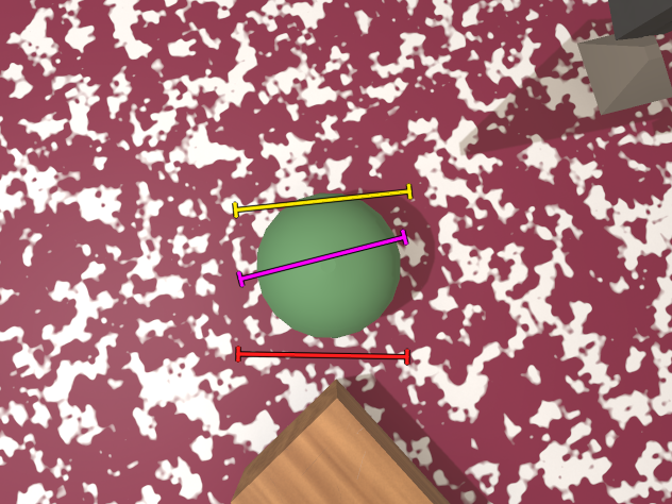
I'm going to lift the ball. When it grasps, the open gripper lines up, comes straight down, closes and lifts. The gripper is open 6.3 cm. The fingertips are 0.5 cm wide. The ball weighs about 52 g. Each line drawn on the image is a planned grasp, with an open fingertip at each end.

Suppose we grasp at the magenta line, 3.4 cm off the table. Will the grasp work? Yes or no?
Yes
